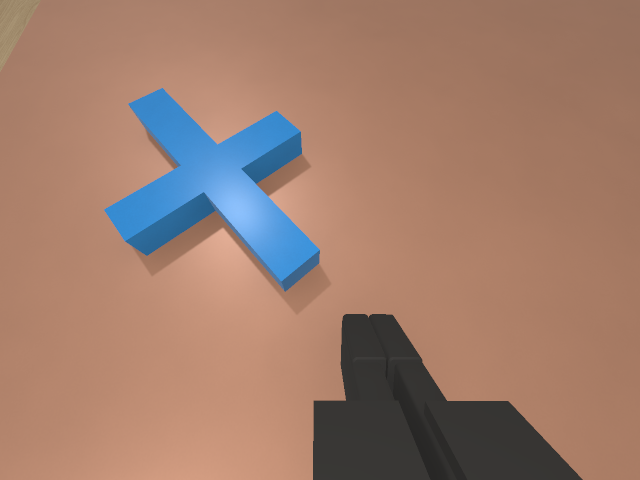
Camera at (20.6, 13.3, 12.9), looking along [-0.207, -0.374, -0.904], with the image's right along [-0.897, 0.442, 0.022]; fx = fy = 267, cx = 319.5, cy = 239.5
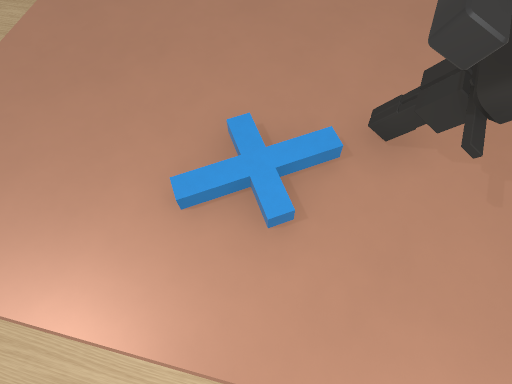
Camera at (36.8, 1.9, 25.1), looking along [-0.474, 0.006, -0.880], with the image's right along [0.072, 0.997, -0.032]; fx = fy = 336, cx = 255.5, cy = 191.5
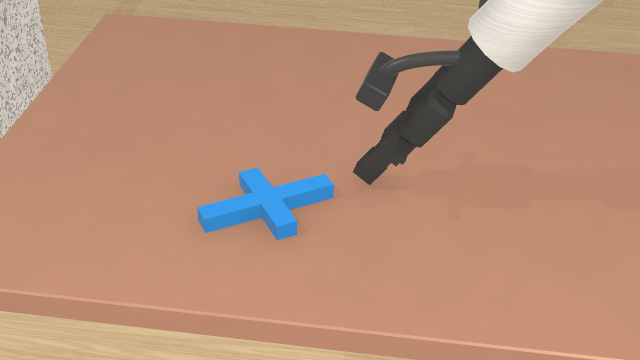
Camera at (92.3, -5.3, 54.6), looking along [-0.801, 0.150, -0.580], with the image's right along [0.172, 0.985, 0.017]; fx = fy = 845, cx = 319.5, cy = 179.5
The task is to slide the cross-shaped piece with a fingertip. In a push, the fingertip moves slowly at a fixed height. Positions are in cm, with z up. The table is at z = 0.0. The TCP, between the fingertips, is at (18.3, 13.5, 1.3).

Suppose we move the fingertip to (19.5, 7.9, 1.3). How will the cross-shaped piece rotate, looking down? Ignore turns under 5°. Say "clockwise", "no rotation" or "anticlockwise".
no rotation

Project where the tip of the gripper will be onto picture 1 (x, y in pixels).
(285, 242)

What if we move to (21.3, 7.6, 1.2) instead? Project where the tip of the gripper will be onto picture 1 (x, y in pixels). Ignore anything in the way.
(248, 252)

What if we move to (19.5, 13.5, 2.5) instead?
(344, 354)

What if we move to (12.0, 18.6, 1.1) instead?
(568, 392)

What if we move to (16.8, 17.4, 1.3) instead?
(455, 427)

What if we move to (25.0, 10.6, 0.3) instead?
(194, 352)
